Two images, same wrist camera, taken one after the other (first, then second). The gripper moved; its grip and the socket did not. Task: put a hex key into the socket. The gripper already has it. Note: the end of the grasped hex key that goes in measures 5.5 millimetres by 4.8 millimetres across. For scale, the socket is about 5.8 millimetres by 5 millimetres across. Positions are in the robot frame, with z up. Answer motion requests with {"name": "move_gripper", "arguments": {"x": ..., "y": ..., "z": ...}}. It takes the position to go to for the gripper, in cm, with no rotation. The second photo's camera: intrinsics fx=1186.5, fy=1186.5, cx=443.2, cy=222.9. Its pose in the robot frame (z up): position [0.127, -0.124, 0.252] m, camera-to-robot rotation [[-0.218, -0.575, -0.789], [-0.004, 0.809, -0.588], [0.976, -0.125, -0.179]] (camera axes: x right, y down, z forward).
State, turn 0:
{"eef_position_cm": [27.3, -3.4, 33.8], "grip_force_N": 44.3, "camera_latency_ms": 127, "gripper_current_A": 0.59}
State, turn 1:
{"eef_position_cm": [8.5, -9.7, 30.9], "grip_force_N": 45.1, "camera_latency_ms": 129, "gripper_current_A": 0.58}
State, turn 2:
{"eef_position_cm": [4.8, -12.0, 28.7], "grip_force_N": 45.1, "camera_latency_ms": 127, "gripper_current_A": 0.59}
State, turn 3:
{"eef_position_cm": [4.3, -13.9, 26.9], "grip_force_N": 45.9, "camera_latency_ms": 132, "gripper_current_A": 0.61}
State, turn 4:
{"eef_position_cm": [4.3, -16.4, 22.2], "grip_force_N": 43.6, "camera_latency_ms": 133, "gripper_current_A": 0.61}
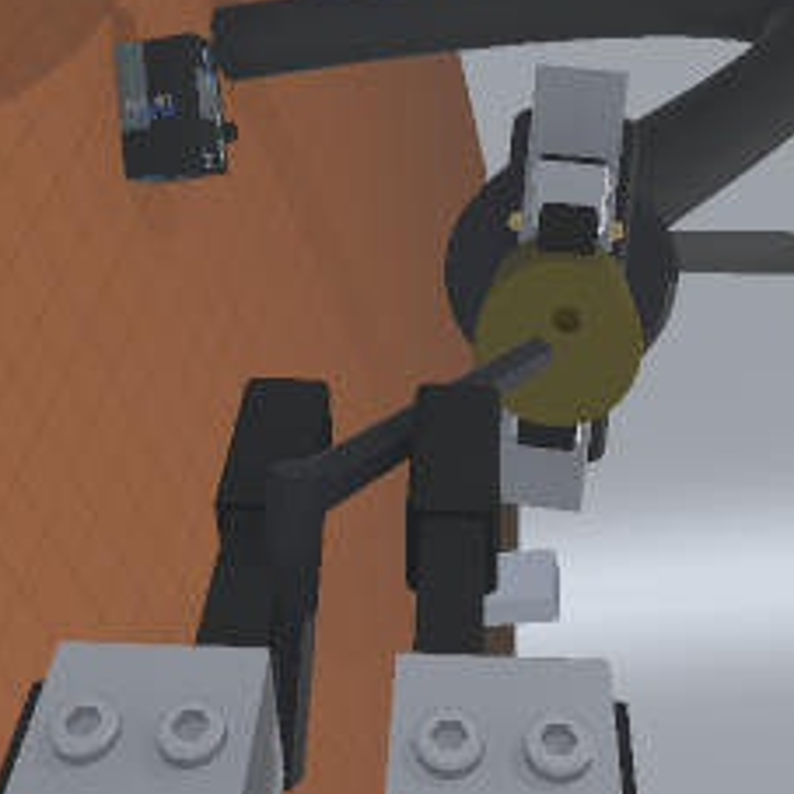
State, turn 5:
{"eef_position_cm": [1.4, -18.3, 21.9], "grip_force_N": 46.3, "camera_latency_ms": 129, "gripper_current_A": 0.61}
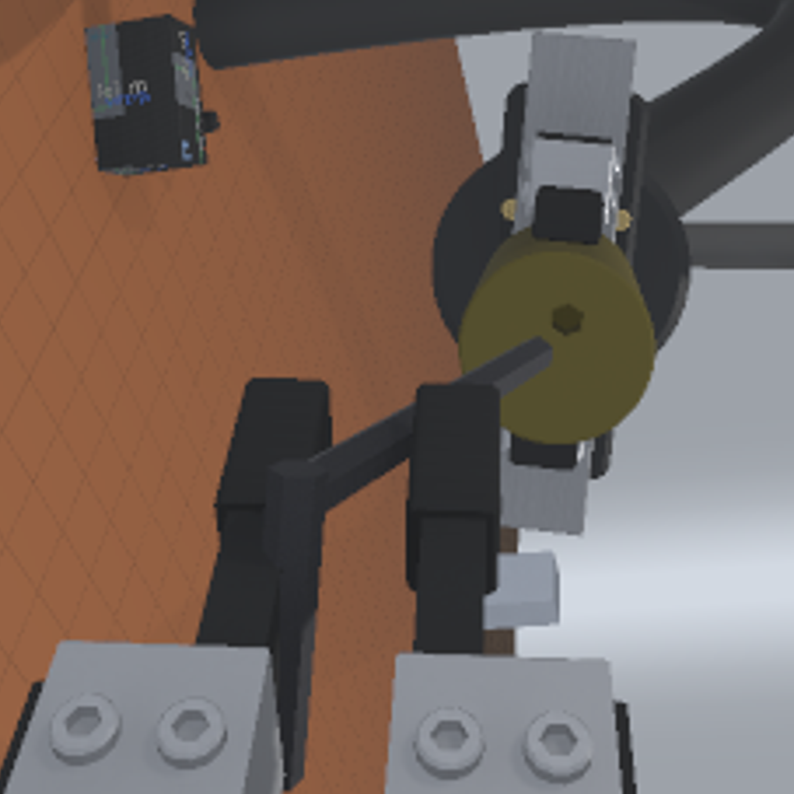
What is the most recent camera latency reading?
129 ms
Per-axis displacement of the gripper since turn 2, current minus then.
[-3.4, -6.3, -6.8]
